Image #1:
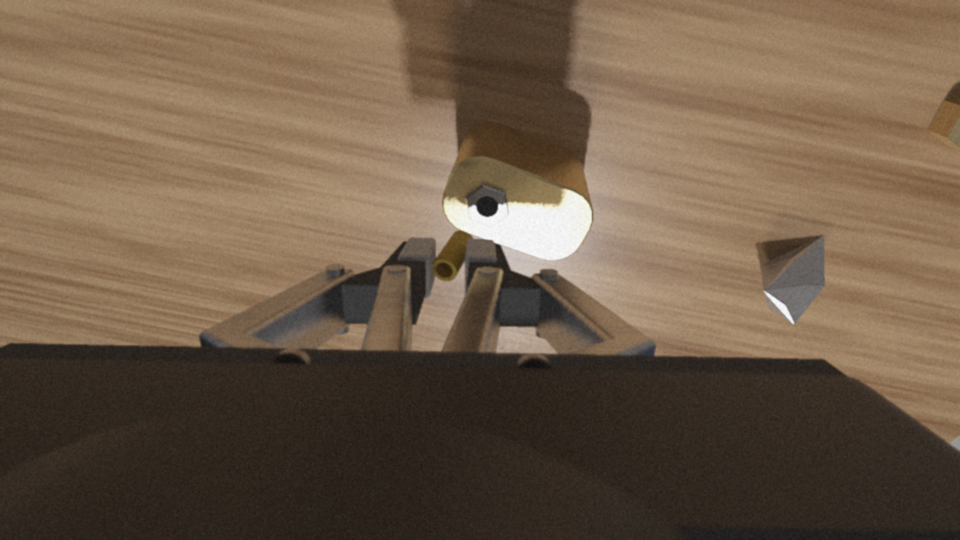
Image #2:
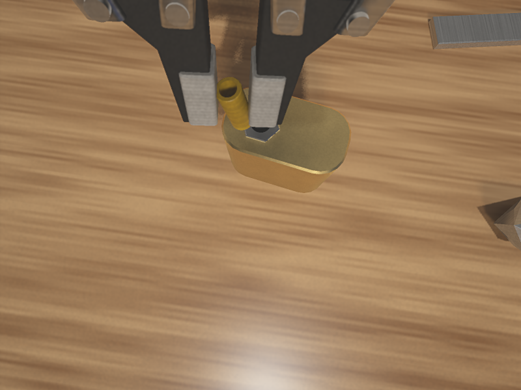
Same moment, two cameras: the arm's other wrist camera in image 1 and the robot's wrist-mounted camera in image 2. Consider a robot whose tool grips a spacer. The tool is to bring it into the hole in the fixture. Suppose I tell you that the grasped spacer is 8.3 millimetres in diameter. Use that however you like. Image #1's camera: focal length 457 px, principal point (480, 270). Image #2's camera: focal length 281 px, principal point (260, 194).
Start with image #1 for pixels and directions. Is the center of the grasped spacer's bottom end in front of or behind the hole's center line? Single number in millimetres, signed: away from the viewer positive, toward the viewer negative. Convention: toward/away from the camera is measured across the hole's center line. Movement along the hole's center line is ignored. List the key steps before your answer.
Image #1: tip at (462, 240), hole at (487, 207)
Image #2: tip at (242, 119), hole at (260, 123)
Let g be the gap along the axis, d the offset away from image #1's camera, and s the offset to the right in image #1
s ≈ -5.7 mm
In image #1 it looks 12.7 mm out along the axis: 0.44 g + 0.9 d + 0.03 s = 12.7
In image #2 it looks 1.1 mm out along the axis: 0.42 g - 0.9 d - 0.14 s = 1.1
Solving: g = 15.3 mm, d = 6.8 mm
Answer: 6.8

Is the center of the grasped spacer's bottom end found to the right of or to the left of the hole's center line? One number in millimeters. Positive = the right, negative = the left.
-5.7

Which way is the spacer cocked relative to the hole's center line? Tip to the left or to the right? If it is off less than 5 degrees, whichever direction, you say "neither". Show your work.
Tip at (462, 240)
10 mm back along its center line: (453, 255)
If it were straight, that would be at (458, 256)
The difference has a component of 5.1 px to the left
At about 3.12 px/mm, that's 5.1 / 3.12 = 1.6 mm
Its tail end leans asin(1.6 / 10) = 9° that way, so its tip points to the right
Answer: Right
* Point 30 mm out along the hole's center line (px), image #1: (478, 250)
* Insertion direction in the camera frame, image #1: [0.10, -0.55, 0.83]
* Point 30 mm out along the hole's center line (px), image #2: (261, 82)
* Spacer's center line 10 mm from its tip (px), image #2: (235, 105)
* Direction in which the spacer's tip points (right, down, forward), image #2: [0.15, 0.20, 0.97]
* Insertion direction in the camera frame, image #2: [-0.01, 0.18, 0.98]
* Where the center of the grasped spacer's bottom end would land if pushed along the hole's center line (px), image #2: (244, 135)
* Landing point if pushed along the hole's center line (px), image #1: (468, 220)
